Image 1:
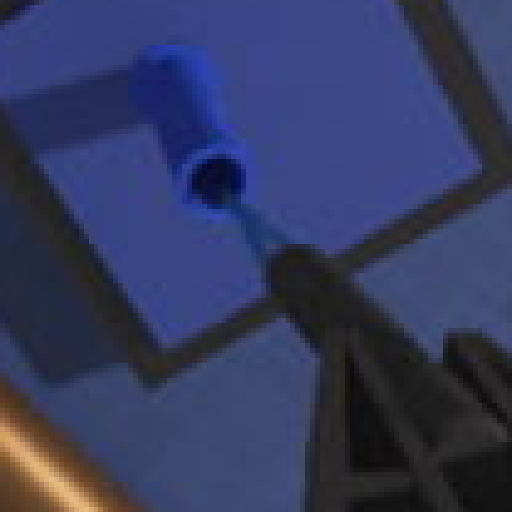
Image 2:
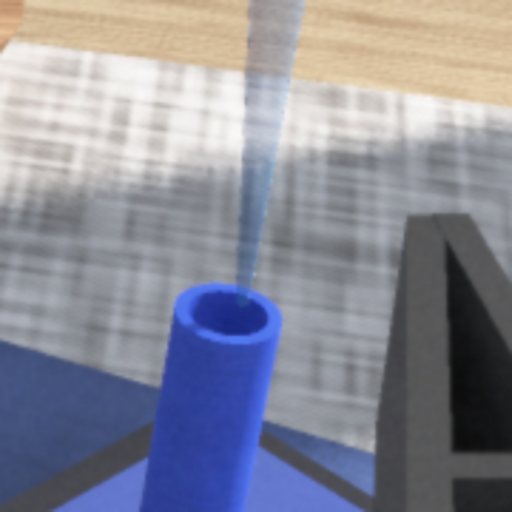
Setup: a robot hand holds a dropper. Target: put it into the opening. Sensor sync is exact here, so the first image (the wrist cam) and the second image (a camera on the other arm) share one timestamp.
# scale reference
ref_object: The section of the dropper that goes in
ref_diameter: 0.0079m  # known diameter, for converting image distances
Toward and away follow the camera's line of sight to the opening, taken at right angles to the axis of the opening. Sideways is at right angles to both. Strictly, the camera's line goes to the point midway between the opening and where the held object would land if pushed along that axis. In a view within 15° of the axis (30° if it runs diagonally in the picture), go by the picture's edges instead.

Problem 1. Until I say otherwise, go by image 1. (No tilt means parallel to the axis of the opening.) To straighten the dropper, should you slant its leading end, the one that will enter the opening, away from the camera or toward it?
toward
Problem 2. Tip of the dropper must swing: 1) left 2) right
2
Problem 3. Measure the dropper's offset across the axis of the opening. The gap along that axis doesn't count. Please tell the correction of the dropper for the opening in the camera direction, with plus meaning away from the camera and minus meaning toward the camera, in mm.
-1.6 mm
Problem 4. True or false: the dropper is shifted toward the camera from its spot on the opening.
False
